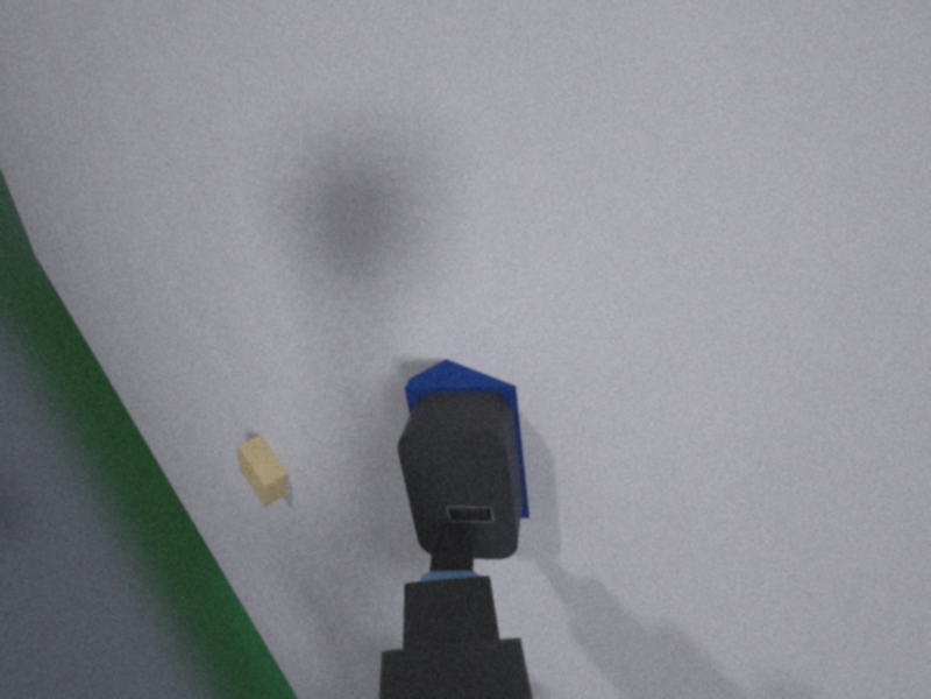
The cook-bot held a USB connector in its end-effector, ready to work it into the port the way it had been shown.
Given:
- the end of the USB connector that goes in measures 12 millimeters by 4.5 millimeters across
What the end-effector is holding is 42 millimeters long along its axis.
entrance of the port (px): (470,514)
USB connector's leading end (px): (453,545)
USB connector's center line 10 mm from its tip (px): (451,573)
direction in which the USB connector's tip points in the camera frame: [0.02, -0.46, 0.89]
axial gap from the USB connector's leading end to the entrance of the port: 3.8 mm
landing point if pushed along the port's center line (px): (455,536)

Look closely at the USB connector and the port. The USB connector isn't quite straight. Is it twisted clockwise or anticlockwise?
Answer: clockwise

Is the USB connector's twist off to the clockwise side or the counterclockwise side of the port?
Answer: clockwise

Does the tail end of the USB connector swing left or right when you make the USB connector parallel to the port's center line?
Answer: left

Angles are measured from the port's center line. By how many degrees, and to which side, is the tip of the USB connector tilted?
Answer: 8° to the left

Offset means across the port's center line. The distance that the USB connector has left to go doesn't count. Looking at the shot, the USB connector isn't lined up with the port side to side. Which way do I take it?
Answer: Right

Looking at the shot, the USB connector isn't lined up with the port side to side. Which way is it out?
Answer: Left

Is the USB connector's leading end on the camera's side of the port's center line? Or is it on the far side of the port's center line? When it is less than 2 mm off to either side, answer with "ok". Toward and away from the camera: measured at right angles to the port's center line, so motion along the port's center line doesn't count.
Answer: far side

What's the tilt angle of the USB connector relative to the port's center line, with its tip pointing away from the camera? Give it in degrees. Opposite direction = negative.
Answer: 2
